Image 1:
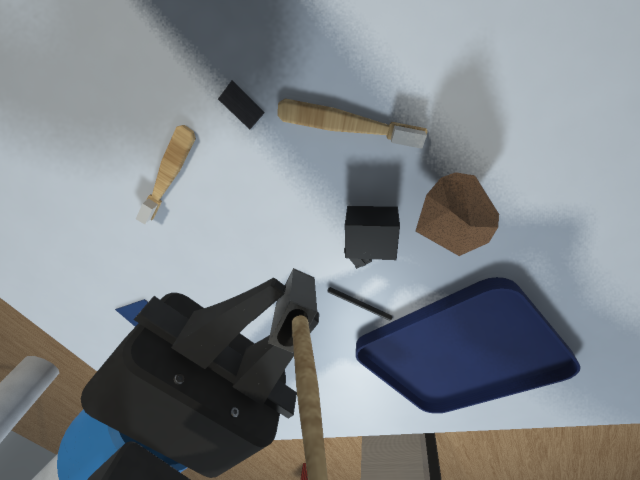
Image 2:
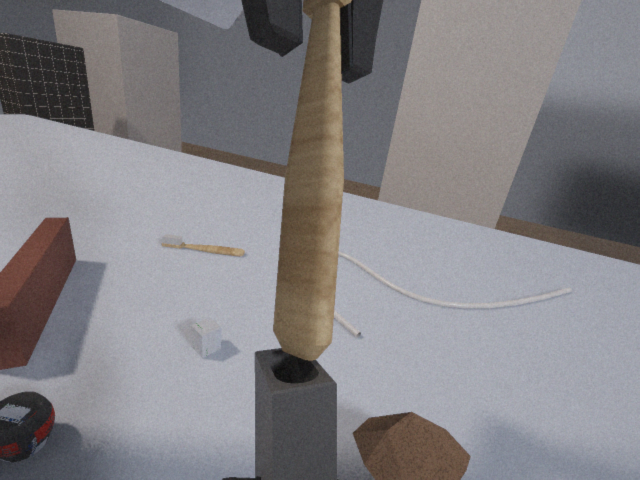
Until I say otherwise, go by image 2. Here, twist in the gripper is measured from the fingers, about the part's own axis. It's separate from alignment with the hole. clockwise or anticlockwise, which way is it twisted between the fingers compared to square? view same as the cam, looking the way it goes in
anticlockwise
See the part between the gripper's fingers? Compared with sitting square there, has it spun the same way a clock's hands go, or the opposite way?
It has spun the opposite way to a clock's hands, by 7°.
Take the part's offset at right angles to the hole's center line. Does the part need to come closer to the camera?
Yes.
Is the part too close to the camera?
No.
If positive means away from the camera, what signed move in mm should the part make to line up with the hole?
-2.8 mm
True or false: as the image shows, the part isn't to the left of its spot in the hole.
True
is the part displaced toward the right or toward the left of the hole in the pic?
toward the right
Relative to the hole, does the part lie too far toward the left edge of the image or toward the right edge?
It lies too far toward the right edge.
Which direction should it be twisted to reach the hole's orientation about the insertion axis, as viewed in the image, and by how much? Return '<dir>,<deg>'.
clockwise,31
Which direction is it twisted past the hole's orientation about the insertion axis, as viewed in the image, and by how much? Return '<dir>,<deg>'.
counterclockwise,31
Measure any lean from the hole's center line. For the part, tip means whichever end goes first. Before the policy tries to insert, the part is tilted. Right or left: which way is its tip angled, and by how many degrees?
Left, 5 degrees
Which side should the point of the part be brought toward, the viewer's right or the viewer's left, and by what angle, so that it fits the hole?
The viewer's right, 5°
